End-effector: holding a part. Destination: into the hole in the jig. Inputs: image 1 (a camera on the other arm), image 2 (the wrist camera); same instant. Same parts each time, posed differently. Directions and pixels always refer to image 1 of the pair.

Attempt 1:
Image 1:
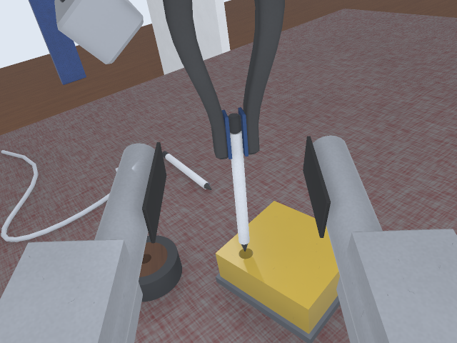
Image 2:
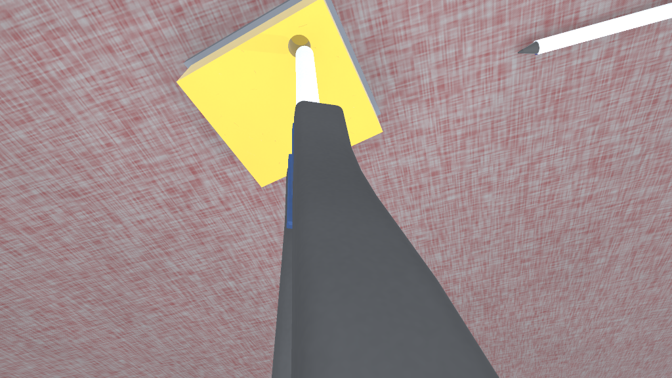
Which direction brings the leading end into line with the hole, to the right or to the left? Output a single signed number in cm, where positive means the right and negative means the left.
0.0
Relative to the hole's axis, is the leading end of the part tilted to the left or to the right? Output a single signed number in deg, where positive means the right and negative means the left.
-3
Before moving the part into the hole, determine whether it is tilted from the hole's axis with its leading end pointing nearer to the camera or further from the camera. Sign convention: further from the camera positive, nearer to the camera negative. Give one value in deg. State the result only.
-2
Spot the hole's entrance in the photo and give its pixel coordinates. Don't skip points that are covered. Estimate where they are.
(245, 253)

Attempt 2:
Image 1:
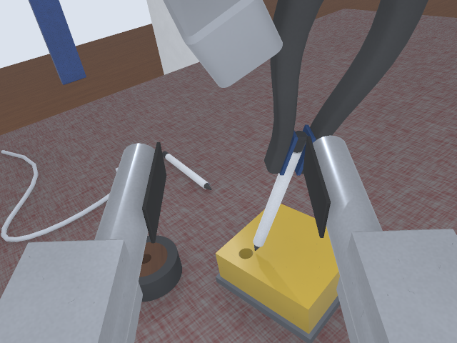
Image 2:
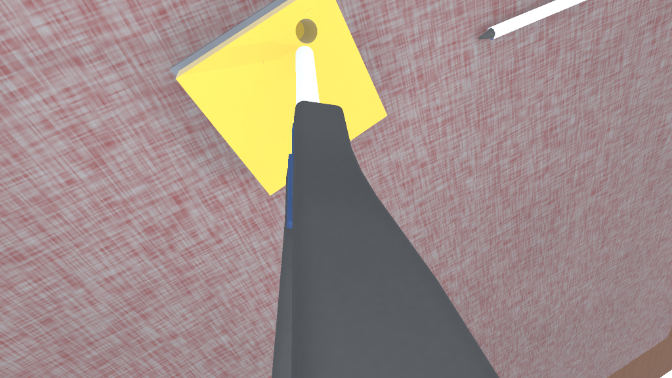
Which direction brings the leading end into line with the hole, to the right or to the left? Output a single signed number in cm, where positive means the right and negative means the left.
-0.7
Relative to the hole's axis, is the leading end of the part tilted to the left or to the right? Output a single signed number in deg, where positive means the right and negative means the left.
-17
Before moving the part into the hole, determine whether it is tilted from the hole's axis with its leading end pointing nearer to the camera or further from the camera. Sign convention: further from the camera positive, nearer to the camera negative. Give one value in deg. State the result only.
10
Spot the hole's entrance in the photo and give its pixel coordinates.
(245, 253)

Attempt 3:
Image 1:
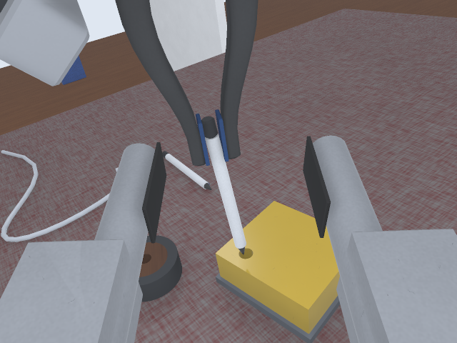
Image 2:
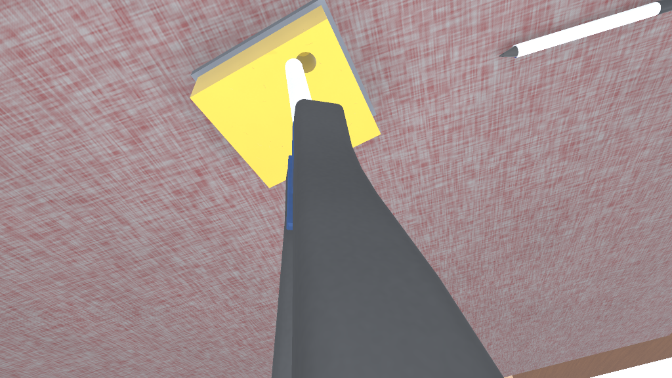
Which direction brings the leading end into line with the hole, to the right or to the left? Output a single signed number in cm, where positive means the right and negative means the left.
0.2
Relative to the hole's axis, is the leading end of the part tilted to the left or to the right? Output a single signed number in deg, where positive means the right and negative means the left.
4
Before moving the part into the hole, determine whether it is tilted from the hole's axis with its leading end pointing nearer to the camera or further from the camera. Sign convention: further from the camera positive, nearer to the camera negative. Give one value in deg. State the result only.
0
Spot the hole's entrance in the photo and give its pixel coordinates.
(245, 253)

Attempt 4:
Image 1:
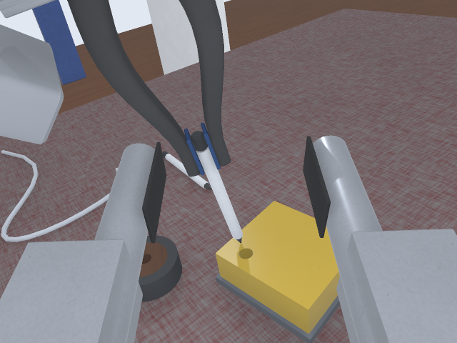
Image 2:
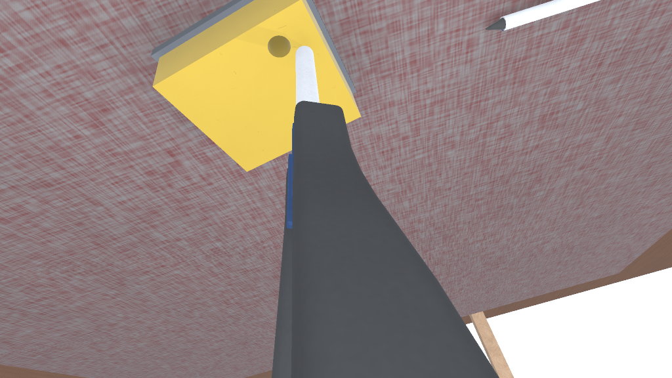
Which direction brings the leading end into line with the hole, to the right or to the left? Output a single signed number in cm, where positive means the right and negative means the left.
0.2
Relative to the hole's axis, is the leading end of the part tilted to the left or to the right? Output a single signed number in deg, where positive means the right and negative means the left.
8
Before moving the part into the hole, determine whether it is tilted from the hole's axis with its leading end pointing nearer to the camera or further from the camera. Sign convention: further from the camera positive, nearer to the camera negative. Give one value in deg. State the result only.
9
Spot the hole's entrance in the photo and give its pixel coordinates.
(245, 253)

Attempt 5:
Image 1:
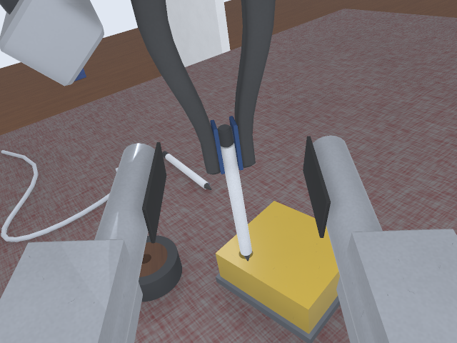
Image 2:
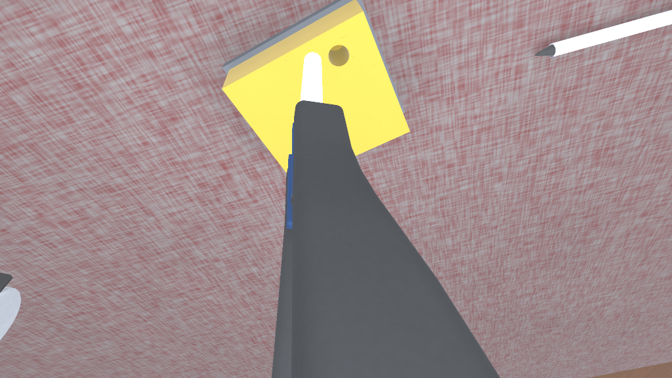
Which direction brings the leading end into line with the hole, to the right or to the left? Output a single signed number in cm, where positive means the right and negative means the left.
-0.1
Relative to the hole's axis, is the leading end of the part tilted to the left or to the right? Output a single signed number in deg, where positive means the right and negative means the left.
1
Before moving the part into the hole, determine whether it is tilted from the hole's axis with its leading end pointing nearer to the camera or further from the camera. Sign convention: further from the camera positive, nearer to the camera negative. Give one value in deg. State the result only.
3
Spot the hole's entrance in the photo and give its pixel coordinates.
(245, 253)
